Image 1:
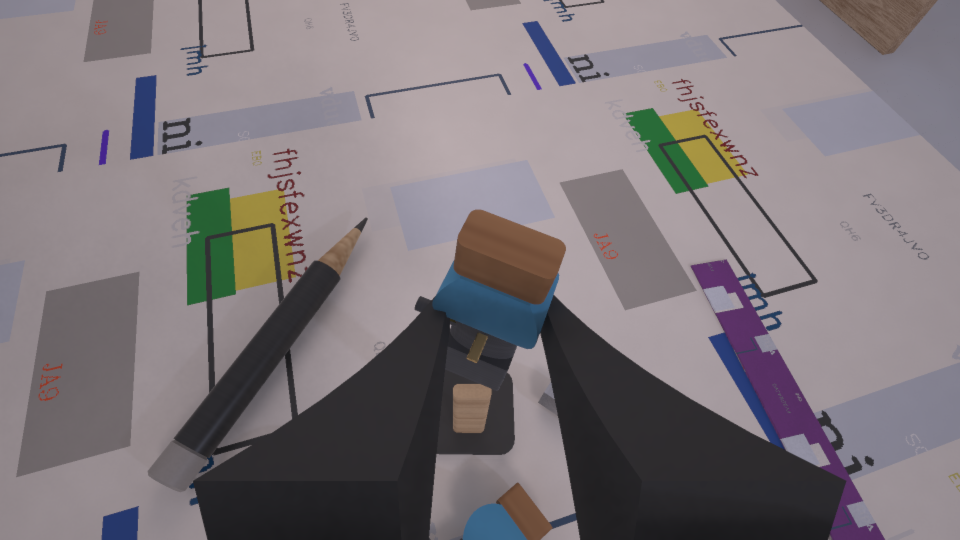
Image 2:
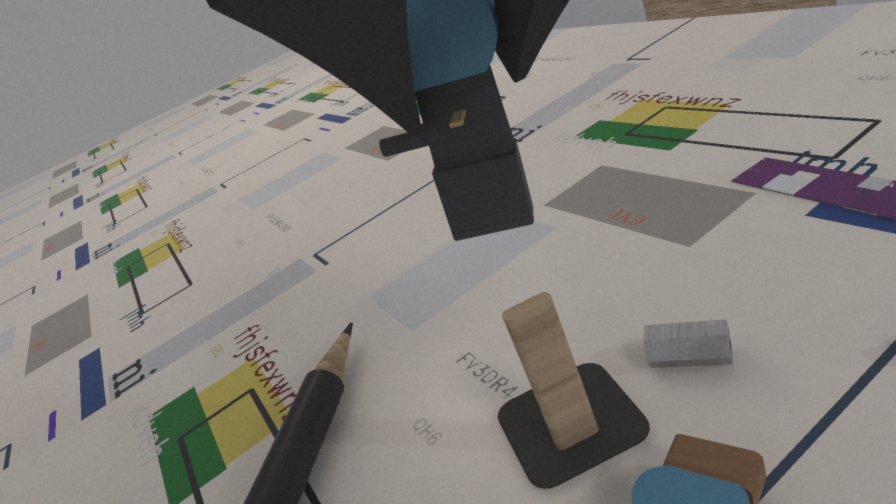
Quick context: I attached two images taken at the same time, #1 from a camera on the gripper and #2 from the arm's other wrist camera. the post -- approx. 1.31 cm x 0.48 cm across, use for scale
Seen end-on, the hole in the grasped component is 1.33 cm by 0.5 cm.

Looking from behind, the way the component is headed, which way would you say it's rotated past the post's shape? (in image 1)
Clockwise.

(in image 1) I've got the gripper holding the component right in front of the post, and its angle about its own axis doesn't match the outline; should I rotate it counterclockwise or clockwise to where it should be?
Rotate it 21° counterclockwise.

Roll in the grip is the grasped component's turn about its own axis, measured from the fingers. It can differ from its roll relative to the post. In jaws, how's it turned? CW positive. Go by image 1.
+21°

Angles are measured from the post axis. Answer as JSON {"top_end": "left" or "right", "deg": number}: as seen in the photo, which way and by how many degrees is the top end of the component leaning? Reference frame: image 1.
{"top_end": "right", "deg": 4}
